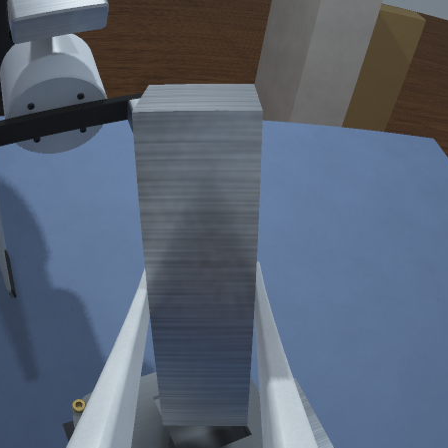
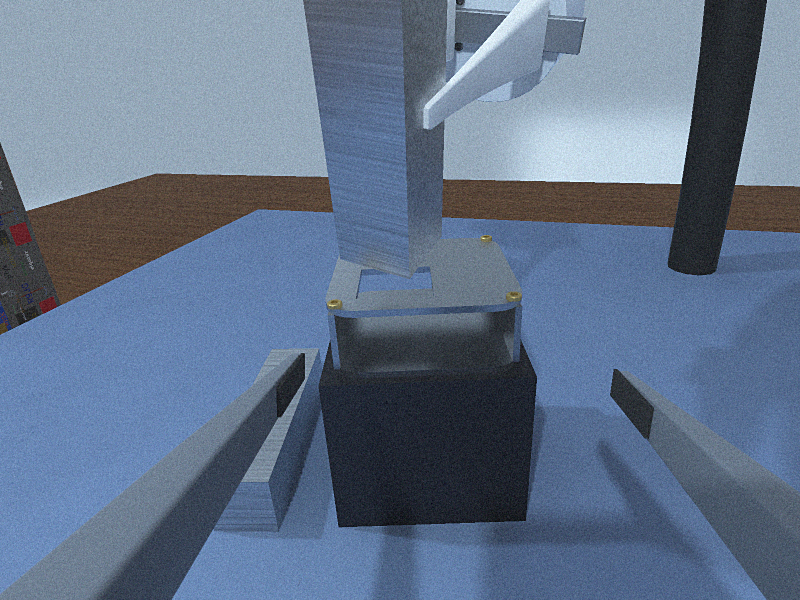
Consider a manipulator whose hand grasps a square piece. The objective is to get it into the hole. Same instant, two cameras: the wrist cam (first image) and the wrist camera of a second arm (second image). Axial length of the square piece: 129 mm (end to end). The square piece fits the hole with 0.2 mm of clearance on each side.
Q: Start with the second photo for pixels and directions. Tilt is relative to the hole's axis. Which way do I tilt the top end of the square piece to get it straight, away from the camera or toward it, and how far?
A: Away from the camera, 17 degrees
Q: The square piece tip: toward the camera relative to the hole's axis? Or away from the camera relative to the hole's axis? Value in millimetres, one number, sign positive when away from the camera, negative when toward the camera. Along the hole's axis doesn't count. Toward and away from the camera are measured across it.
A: -2.0
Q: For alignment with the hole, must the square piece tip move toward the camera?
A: No
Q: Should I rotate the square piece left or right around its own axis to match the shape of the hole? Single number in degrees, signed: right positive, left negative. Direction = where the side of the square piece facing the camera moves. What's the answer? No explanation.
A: +27
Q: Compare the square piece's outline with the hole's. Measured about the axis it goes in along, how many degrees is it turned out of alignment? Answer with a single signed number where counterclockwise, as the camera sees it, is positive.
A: -27 degrees
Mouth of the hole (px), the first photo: (201, 416)
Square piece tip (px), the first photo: (205, 395)
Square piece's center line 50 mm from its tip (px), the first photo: (203, 306)
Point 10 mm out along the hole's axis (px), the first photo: (204, 407)
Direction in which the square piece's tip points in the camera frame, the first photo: [0.01, 0.83, 0.56]
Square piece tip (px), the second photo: (391, 247)
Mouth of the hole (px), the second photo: (395, 281)
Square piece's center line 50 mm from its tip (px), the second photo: (386, 145)
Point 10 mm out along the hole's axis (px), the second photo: (394, 262)
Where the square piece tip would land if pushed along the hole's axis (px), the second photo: (394, 283)
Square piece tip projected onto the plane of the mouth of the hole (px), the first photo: (201, 412)
